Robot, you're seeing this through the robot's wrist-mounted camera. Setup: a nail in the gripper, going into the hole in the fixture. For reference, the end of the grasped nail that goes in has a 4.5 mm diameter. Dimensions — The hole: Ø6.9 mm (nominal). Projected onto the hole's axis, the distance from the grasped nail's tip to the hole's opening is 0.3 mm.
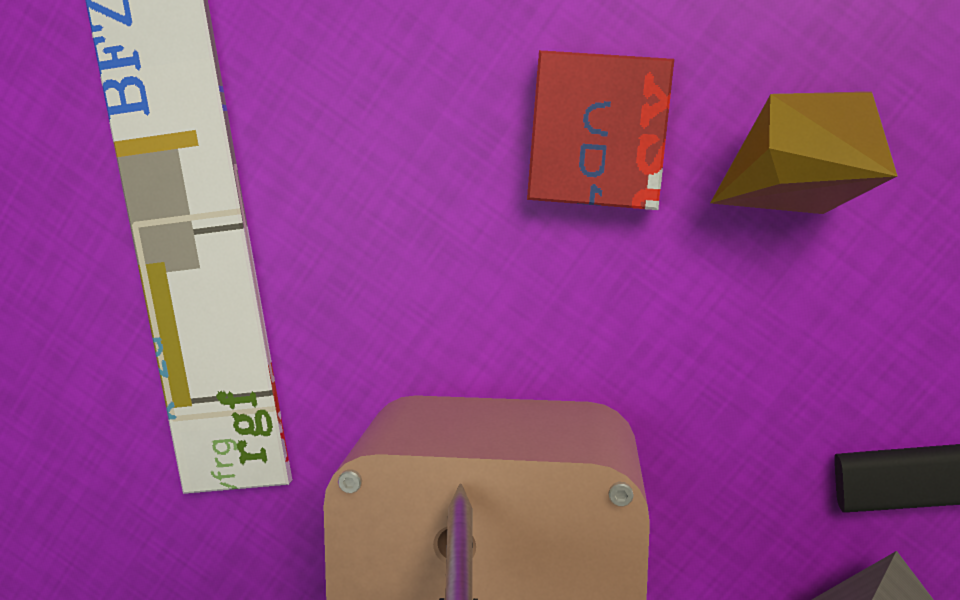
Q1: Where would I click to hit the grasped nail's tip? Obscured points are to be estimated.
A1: [460, 485]
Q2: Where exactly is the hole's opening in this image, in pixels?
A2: [454, 546]
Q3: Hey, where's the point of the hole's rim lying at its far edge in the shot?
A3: [449, 561]
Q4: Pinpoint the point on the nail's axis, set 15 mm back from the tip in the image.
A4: [459, 542]
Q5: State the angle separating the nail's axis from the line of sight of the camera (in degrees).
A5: 41°
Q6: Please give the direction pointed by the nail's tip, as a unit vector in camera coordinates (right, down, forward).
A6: [-0.01, -0.48, 0.87]
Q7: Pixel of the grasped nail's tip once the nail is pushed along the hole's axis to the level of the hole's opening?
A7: [460, 484]
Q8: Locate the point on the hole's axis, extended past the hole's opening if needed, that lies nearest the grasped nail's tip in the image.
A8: [454, 546]
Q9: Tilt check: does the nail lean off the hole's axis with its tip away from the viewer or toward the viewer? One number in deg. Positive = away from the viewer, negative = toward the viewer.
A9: -16
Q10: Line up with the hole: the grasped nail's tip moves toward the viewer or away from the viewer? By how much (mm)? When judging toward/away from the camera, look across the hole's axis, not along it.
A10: Away, 12.4 mm
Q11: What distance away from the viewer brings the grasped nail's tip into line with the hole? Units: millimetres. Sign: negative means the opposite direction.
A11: 12.4
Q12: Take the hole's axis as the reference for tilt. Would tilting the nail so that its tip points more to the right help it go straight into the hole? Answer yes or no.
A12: yes
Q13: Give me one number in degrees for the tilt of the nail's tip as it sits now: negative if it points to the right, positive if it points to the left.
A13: +11°
